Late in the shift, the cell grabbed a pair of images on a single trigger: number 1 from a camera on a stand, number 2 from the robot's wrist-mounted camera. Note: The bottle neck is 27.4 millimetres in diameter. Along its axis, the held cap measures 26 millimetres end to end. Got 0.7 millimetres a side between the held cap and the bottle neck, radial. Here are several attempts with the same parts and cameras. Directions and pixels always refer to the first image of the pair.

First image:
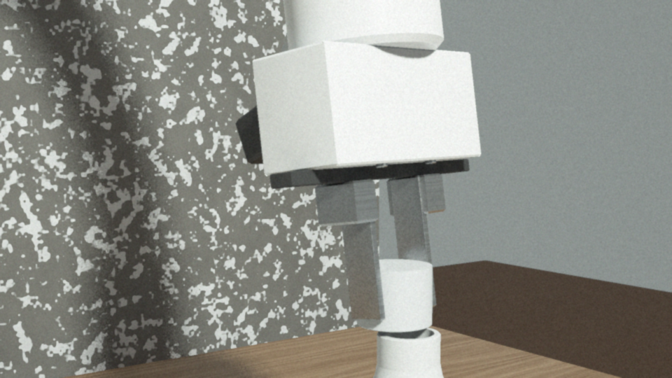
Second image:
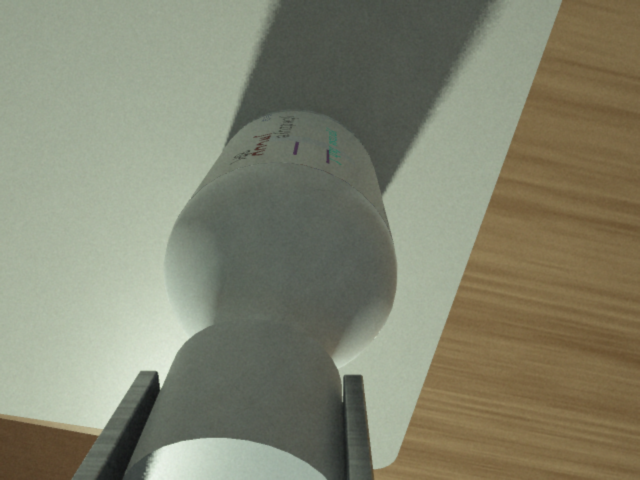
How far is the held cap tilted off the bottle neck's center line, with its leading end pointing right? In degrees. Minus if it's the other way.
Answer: 0.0

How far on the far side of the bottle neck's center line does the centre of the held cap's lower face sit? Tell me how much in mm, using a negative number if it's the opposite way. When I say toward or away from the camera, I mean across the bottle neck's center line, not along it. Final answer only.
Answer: 5.3

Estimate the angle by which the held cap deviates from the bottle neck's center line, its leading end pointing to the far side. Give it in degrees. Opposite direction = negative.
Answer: 0.0

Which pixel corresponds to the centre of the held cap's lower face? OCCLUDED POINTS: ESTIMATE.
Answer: (394, 323)

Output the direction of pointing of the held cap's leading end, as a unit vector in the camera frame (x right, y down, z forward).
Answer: [0.01, 1.00, 0.08]

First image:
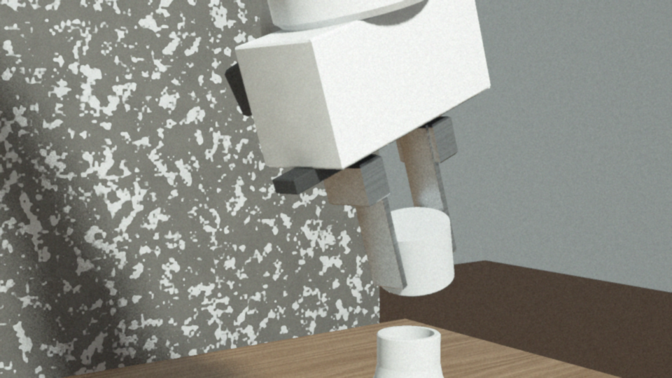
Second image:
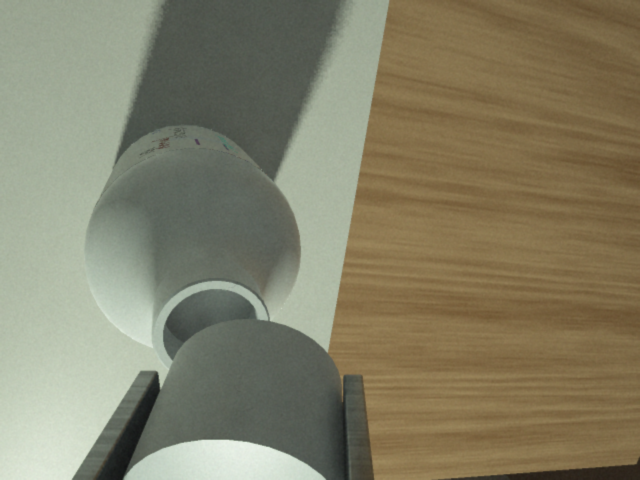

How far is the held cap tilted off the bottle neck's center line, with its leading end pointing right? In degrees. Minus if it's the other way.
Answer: 5.1

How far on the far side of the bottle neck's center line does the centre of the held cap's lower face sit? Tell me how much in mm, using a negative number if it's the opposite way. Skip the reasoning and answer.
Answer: 4.9

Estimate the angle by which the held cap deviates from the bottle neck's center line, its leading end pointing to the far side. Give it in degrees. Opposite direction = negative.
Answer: 19.0

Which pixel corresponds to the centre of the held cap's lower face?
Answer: (416, 277)

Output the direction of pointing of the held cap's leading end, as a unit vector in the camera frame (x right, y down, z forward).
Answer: [0.12, 0.91, 0.39]

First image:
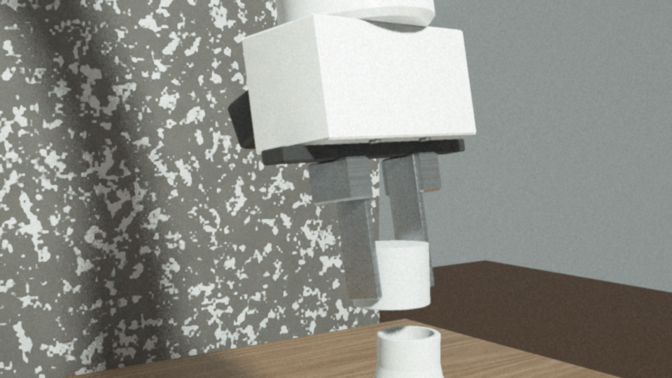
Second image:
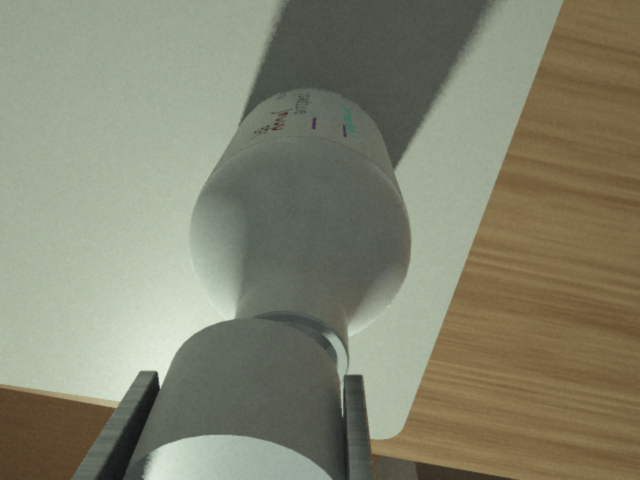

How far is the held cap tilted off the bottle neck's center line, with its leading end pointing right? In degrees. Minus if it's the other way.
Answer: 1.4

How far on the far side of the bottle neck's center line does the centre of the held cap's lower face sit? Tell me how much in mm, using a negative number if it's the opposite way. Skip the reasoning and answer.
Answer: -0.7

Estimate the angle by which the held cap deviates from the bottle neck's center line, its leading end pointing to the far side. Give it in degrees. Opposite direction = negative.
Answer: -2.4

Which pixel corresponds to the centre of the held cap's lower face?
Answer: (391, 303)

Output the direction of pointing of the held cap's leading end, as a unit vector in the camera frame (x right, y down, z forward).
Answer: [0.03, 1.00, 0.04]
